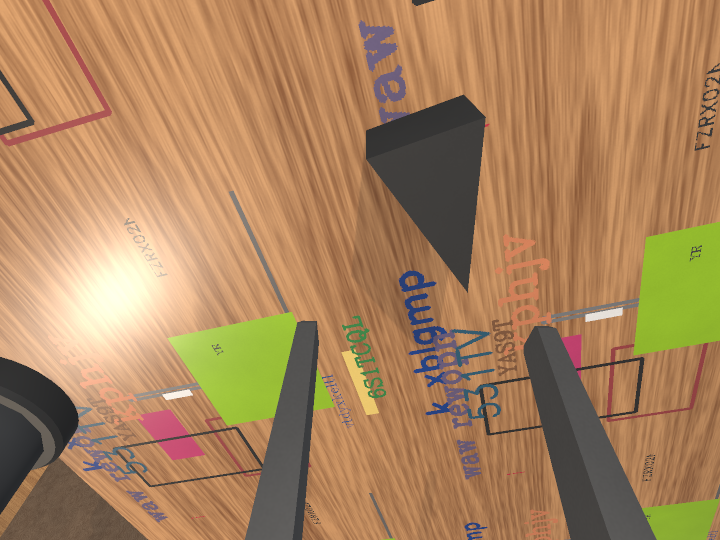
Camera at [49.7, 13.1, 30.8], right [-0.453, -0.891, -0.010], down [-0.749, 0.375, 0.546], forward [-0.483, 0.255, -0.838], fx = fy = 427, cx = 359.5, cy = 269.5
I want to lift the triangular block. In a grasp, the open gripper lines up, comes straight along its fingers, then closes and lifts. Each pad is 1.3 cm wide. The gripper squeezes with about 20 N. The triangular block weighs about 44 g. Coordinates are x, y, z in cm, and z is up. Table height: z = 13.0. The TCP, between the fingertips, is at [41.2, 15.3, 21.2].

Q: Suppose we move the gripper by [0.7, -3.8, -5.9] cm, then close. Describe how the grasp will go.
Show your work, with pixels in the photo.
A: Open fingertips: [409, 183] and [573, 187]
Their height above the table: 2.3 cm
Way in: a finger hits the triangular block at [410, 217].
Answer: A finger hits the triangular block on the way in.
